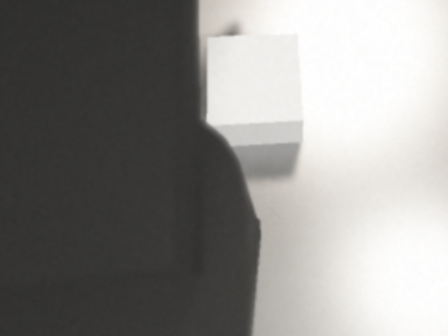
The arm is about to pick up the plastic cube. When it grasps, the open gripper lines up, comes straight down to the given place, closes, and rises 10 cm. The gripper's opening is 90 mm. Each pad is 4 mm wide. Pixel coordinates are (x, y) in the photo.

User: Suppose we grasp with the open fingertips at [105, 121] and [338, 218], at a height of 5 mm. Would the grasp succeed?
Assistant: No.
